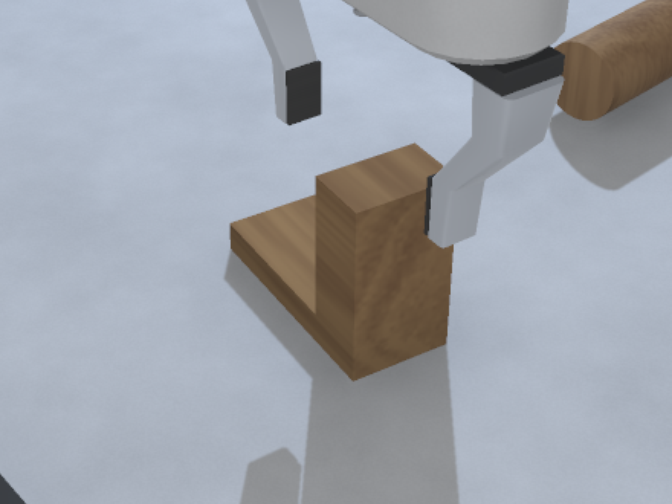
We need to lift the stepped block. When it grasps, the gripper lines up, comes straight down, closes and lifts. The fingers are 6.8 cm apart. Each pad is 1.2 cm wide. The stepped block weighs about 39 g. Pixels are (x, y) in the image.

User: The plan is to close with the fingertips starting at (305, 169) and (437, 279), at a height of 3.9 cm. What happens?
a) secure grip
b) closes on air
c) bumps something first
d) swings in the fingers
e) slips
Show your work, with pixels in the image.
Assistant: Way in: clear.
The fingers overlap it by 2.3 cm from their tips.
Width at the pads: 2.1 cm
Once gripped, the pads press on it head-on.
Weight: about 39 g
Center of mass: (361, 263), 1.2 cm horizontally from the middle of where it's gripped
The pads can hold that.
Answer: a
